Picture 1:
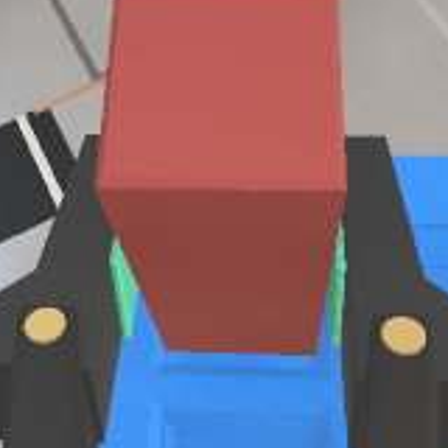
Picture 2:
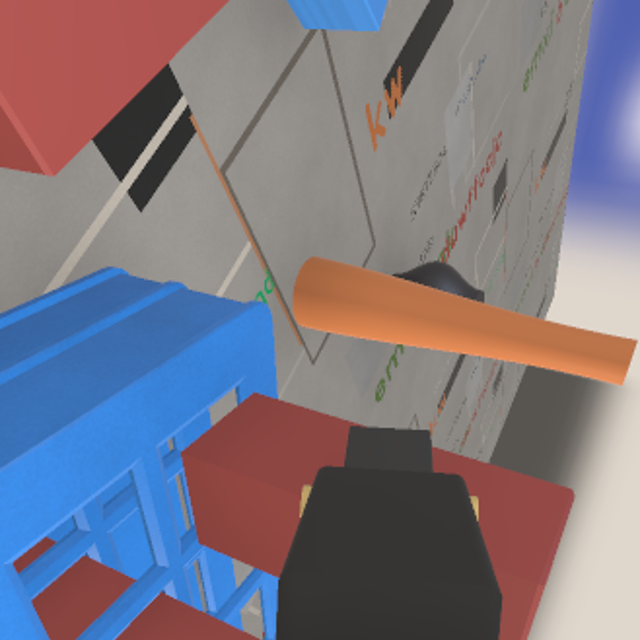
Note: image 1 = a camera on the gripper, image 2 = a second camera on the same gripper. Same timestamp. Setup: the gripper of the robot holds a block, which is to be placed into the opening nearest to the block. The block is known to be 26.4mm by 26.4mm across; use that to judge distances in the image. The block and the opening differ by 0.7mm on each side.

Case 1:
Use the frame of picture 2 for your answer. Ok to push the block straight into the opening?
Yes. It's lined up and straight, so slide it straight in.
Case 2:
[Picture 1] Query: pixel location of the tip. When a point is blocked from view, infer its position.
[241, 282]
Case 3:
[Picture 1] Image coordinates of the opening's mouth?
[241, 289]
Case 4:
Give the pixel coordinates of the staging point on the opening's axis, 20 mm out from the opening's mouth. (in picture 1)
[238, 253]
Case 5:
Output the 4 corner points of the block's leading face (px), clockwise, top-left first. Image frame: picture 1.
[178, 219], [307, 221], [310, 352], [171, 347]
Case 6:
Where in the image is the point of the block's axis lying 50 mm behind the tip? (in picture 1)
[230, 169]
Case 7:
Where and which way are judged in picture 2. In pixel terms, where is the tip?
[223, 466]
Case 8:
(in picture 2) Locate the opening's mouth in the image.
[213, 464]
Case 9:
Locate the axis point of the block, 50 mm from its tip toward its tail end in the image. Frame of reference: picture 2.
[424, 540]
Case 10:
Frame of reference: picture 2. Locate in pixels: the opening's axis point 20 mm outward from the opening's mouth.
[287, 491]
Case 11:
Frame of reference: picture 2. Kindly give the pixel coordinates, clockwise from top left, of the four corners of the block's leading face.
[180, 452], [249, 396], [257, 477], [197, 537]
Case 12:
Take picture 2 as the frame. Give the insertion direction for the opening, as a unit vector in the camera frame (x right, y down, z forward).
[-0.88, -0.30, 0.36]
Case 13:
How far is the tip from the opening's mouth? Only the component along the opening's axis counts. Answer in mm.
2.4 mm
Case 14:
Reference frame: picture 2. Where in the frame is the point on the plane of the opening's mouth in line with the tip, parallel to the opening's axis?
[215, 463]
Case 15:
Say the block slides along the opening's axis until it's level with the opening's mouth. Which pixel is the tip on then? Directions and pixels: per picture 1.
[241, 286]
